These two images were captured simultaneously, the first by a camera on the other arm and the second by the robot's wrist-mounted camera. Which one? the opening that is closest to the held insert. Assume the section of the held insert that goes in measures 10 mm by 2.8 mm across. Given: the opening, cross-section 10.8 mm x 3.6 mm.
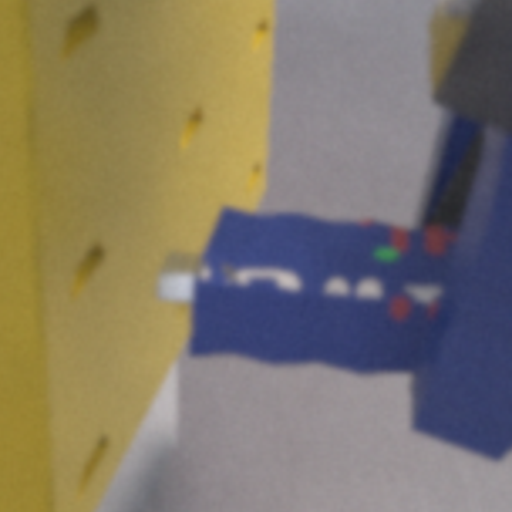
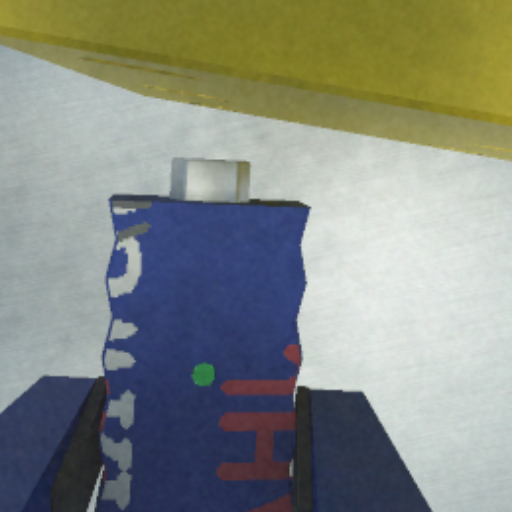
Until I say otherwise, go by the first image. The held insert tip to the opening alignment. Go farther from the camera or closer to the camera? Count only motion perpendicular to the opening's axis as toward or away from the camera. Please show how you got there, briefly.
The first image: tip at [163, 271], opening at [87, 267]
The second image: tip at [212, 159], opening at [184, 92]
Let g be the gap along the axis, d the offset away from the first image's camera, and s the offset downward in the first image
s ≈ -1.0 mm
In the first image it looks 8.6 mm out along the axis: 0.95 g + 0.32 d = 8.6
In the second image it looks 4.8 mm across the axis (right is positive): 0.91 d - 0.42 s = 4.8
Solving: g = 7.4 mm, d = 4.8 mm
Answer: closer
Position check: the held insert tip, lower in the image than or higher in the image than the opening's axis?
higher
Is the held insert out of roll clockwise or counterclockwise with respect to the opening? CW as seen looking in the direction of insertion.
clockwise
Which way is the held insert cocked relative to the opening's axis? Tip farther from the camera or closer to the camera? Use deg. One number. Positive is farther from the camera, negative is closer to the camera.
-6
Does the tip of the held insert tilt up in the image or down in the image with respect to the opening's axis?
down
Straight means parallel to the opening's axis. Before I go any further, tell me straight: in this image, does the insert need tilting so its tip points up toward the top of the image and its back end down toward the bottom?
Yes
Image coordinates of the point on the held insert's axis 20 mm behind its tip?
[335, 288]
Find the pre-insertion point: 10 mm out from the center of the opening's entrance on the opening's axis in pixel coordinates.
[172, 281]
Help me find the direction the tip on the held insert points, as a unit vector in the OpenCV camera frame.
[-0.99, -0.10, 0.06]
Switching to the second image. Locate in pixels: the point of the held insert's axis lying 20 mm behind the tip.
[204, 319]
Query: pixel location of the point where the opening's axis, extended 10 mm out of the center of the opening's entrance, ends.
[170, 173]
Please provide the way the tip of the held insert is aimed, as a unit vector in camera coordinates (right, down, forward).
[0.05, -1.00, -0.02]
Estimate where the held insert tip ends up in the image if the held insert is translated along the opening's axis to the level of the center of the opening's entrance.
[222, 100]
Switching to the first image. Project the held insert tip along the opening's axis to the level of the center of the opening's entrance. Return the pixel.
[102, 261]
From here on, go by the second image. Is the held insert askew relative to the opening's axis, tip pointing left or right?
left
